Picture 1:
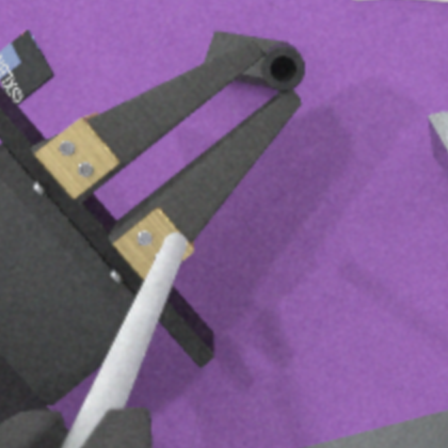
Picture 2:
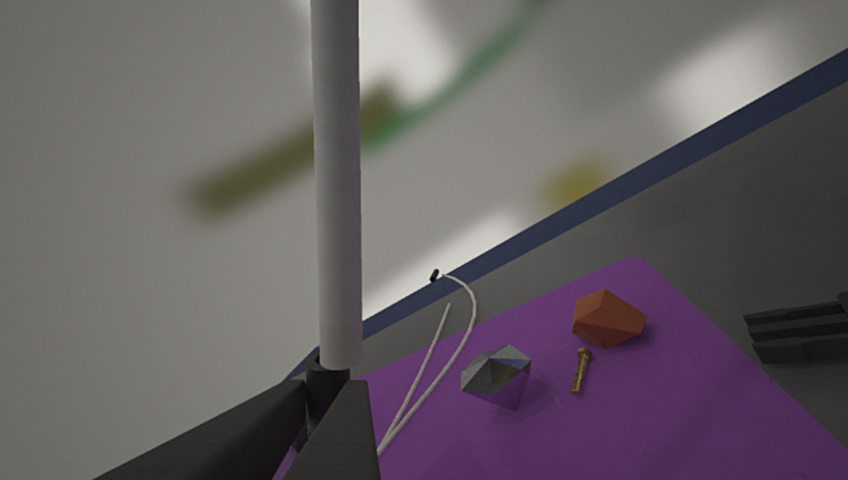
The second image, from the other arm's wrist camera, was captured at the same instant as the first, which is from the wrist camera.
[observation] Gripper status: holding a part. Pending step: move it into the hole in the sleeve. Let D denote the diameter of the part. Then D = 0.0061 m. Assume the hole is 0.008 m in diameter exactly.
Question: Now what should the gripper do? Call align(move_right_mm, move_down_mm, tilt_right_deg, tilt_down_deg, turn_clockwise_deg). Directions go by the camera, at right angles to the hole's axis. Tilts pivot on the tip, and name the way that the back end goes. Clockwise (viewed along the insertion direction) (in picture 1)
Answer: align(29.5, -45.1, 0, 0, 0)
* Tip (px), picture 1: (175, 243)
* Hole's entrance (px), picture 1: (283, 68)
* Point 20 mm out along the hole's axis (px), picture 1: (283, 75)
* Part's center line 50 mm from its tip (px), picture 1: (138, 328)
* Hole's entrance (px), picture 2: (328, 358)
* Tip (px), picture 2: (341, 359)
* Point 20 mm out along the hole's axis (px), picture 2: (326, 296)
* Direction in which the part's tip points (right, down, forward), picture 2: [-0.01, 0.99, 0.12]
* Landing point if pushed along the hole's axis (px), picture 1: (188, 215)
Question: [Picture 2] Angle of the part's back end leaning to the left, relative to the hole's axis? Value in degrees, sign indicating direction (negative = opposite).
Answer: 0
